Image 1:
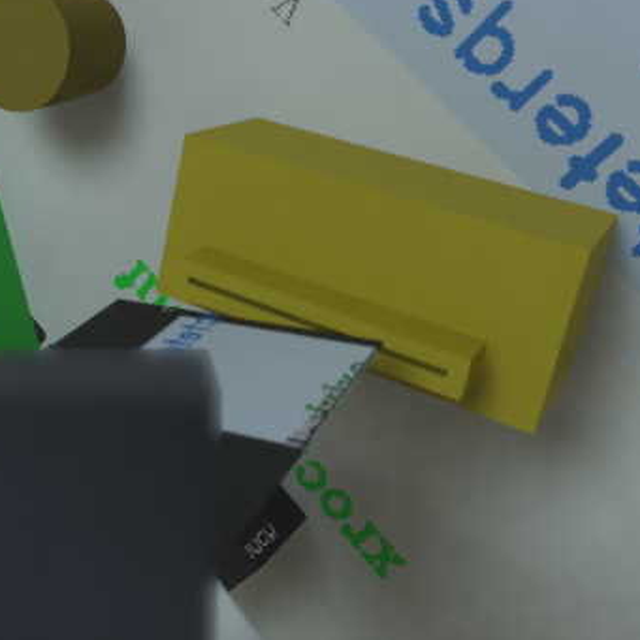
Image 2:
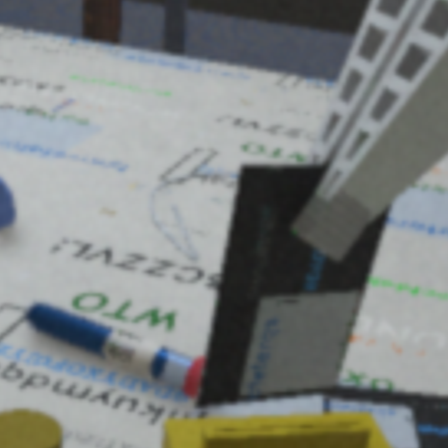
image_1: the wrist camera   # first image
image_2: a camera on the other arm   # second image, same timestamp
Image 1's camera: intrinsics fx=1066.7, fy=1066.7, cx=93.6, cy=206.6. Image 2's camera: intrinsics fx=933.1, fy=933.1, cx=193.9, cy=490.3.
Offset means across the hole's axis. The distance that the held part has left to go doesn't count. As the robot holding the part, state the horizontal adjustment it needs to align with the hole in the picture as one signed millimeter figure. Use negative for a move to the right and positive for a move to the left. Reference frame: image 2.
-9 mm

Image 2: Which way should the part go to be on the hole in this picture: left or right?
right

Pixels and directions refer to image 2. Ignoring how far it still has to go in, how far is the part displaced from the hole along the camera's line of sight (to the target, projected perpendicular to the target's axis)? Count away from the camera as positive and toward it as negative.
-3 mm

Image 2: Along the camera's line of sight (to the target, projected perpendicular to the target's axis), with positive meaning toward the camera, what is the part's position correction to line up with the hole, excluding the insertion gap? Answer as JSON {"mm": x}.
{"mm": -3}

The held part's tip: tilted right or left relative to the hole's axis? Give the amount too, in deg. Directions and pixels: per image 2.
5 deg left

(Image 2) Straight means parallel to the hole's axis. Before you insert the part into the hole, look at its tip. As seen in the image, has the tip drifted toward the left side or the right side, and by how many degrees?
The left side, 5 degrees

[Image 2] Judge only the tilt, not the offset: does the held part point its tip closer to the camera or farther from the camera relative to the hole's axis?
Farther

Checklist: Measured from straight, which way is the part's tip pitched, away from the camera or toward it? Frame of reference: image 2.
The tip is pitched 4° away from the camera.

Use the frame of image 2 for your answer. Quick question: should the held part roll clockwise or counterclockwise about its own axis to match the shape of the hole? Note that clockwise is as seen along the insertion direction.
Clockwise
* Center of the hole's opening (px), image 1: (309, 324)
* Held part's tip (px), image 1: (242, 320)
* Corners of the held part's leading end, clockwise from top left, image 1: (124, 299), (376, 339), (375, 344), (125, 303)
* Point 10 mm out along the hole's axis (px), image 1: (289, 337)
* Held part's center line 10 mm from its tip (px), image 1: (221, 339)
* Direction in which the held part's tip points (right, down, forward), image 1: [0.50, -0.27, 0.82]
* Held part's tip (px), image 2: (266, 400)
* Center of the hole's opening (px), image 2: (287, 427)
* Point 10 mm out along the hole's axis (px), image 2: (291, 403)
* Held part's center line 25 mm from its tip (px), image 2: (281, 340)
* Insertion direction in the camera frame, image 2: [-0.08, 0.79, 0.61]
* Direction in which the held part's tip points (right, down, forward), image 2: [-0.15, 0.74, 0.66]
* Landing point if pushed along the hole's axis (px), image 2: (262, 427)
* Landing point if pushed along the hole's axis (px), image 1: (266, 305)

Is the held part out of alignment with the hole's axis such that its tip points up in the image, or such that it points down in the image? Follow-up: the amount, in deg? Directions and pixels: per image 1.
6 deg up

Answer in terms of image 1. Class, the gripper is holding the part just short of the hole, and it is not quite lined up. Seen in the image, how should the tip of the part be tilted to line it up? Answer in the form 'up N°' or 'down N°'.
down 6°

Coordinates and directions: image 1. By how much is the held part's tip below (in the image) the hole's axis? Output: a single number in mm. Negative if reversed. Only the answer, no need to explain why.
-2
